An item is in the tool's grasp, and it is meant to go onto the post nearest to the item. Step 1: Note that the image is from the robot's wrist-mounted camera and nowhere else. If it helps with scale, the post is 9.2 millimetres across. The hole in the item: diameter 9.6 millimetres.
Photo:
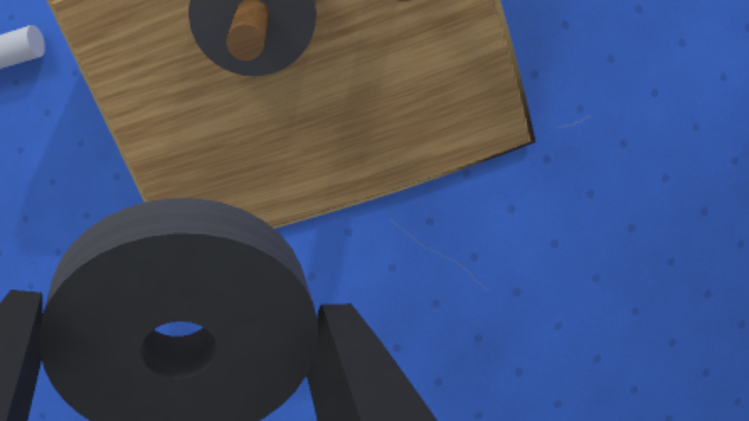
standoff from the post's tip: 88.0 mm
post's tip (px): (245, 42)
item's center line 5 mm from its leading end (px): (178, 331)
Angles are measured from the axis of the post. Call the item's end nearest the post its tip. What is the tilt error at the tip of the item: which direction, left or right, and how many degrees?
Left, 11°
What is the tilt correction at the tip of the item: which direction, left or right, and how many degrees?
Right, 11°
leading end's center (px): (178, 309)
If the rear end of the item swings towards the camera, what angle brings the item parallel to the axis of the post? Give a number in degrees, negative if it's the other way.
-6
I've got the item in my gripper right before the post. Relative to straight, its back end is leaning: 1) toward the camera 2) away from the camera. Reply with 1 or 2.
1
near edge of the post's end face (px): (249, 25)
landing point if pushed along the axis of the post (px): (242, 75)
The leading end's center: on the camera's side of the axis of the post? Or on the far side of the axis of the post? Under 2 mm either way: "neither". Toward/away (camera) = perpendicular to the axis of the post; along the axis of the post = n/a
far side
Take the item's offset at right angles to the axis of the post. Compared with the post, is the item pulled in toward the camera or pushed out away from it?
Pushed out
